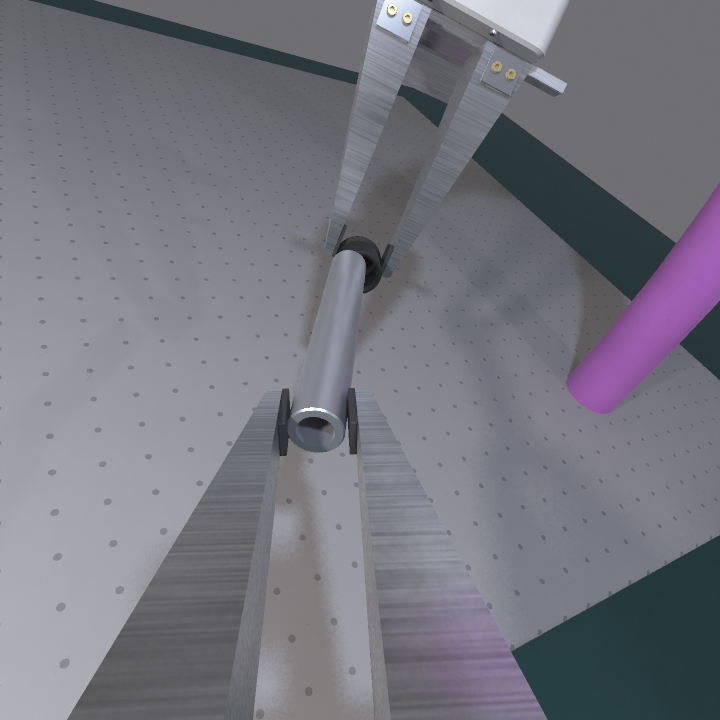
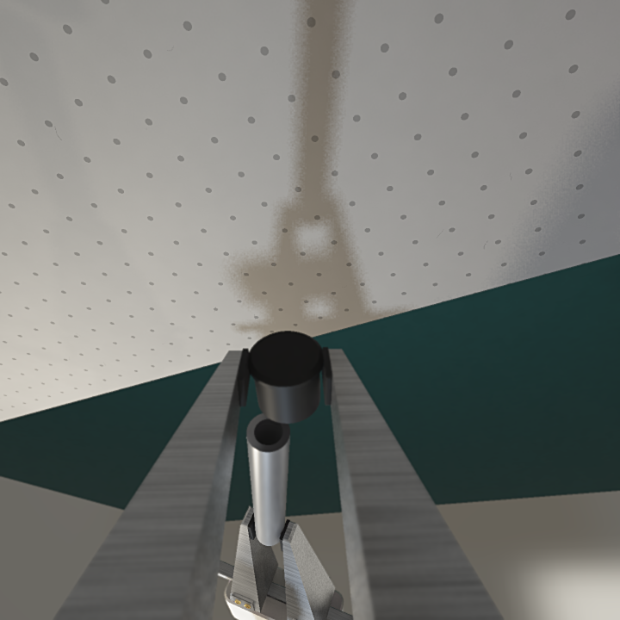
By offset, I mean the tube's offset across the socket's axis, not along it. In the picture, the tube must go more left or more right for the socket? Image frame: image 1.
More right
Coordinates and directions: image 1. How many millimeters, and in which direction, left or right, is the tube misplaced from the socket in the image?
5.0 mm, left
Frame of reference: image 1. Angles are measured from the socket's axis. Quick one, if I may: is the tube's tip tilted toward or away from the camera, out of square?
Toward
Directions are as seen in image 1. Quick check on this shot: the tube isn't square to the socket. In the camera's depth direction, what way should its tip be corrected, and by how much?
Away from the camera, 2.7°
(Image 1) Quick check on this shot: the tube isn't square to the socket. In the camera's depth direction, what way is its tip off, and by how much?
Toward the camera, 2.7°
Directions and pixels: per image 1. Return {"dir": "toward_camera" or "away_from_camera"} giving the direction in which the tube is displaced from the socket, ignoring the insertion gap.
{"dir": "toward_camera"}
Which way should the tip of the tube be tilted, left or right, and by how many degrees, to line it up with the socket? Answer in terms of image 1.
Left, 7.2 degrees
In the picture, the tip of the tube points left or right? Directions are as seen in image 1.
right
